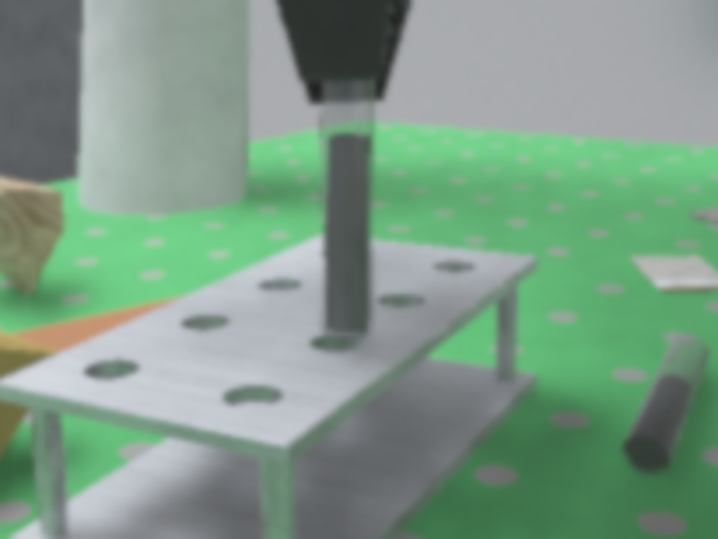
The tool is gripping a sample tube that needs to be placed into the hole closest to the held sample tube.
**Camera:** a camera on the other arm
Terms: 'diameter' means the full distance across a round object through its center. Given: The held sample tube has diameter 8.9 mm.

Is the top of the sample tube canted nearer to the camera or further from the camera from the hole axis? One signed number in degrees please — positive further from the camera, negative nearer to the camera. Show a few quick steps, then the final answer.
If it were straight, the sample tube would be seen about 71° from end-on
It's seen about 86° from end-on
Its top leans 86 - 71 = 15° further from the camera, so its tip points nearer to the camera
Answer: 15
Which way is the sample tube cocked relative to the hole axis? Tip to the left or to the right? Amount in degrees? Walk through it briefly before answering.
Tip at (346, 335)
30 mm back along its center line: (348, 164)
If it were straight, that would be at (342, 165)
The difference has a component of 6.1 px to the right
At about 5.81 px/mm, that's 6.1 / 5.81 = 1.0 mm
Its top leans asin(1.0 / 30) = 2° that way, so its tip points to the left
Answer: 2° left
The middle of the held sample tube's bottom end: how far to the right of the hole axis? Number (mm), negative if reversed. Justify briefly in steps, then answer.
Tip at (346, 335), hole at (336, 342)
Gap along the axis ≈ 2.0 mm
Pushed straight in, it lands at (346, 346)
Its miss has a component of 10.7 px to the right
Scale that way ≈ 5.7 px/mm
Offset = 10.7 / 5.7 = 1.9 mm
Answer: 1.9
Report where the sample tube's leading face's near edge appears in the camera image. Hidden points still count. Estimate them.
(347, 337)
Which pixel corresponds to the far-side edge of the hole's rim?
(336, 333)
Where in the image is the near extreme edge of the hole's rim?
(336, 351)
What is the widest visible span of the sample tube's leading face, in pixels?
46
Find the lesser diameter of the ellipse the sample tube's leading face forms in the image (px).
3
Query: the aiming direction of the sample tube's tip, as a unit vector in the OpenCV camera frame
[-0.01, 1.00, -0.06]
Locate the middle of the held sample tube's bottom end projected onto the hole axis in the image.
(335, 331)
